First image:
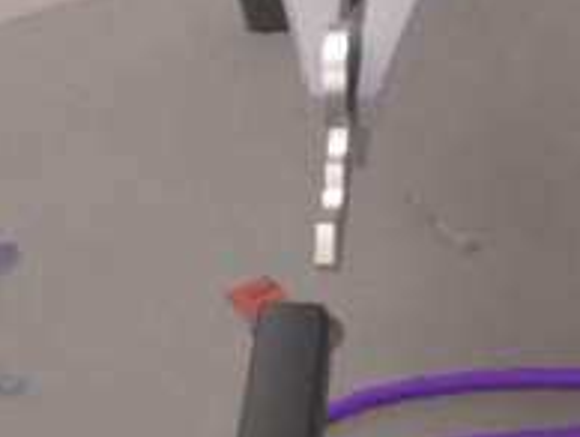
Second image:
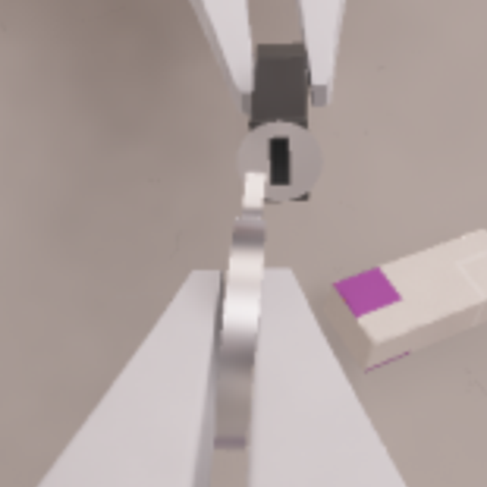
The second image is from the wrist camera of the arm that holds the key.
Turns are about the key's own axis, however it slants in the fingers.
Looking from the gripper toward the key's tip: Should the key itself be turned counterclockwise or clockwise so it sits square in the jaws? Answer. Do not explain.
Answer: Counterclockwise

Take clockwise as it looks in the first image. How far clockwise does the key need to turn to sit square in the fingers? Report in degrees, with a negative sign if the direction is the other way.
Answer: 6

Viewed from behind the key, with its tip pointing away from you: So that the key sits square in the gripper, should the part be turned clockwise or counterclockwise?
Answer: Counterclockwise
